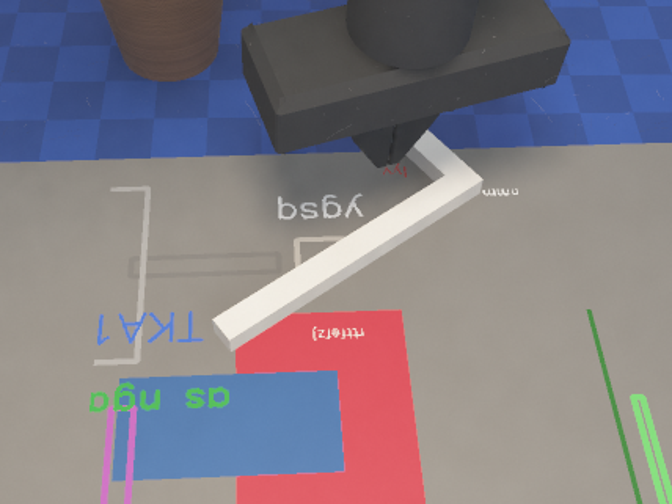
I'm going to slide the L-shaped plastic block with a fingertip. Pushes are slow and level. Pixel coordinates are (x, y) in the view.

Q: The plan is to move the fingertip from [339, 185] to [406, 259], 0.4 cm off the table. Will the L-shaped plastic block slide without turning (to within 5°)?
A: No
